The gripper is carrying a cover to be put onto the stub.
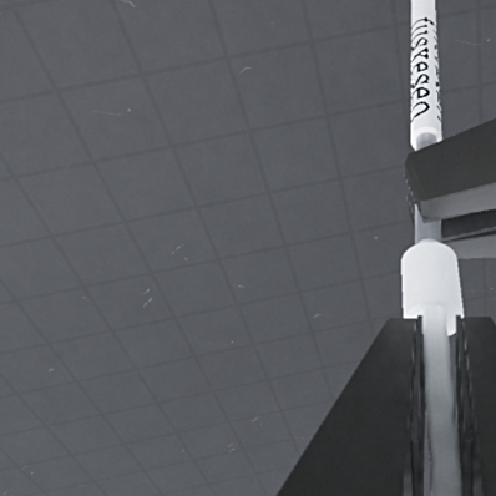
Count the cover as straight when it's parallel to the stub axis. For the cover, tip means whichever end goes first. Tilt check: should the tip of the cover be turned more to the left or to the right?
right
